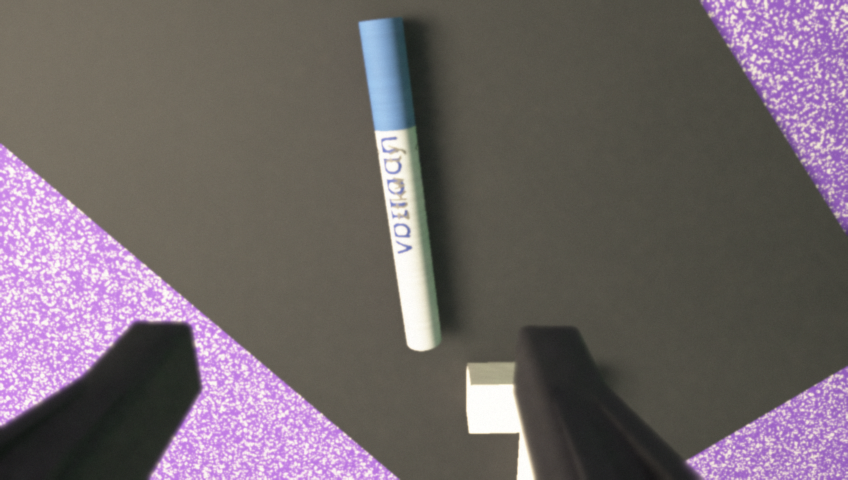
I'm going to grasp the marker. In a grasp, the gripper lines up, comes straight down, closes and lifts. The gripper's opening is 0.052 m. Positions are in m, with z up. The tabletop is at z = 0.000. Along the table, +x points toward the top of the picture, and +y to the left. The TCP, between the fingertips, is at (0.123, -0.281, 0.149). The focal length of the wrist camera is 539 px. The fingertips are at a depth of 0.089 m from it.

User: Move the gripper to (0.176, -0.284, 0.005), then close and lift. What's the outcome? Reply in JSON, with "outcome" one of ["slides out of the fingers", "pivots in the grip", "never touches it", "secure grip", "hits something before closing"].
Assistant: {"outcome": "secure grip"}

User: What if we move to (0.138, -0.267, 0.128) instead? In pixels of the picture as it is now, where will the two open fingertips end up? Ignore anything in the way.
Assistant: (153, 227) and (426, 231)
